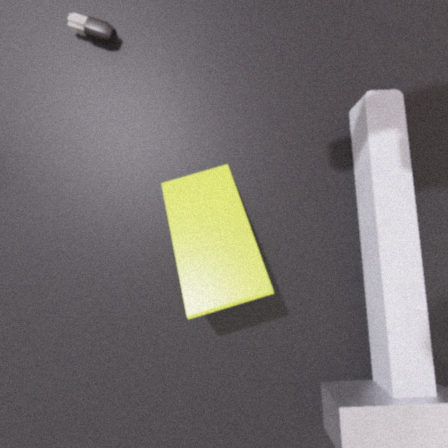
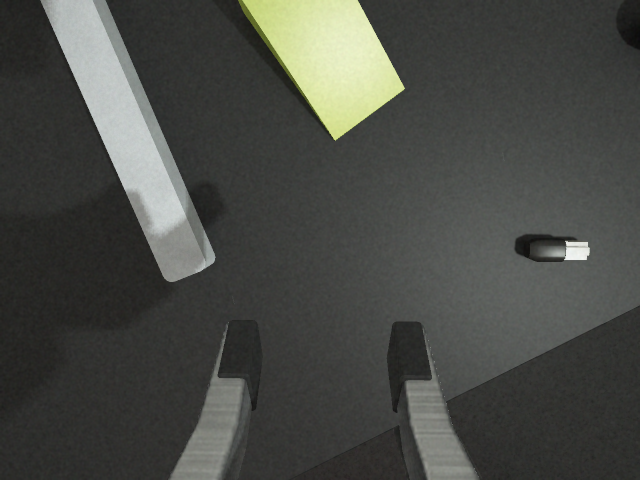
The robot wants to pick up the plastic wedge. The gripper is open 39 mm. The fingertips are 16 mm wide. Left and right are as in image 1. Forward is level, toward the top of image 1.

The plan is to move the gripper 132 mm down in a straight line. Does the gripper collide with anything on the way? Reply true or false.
false
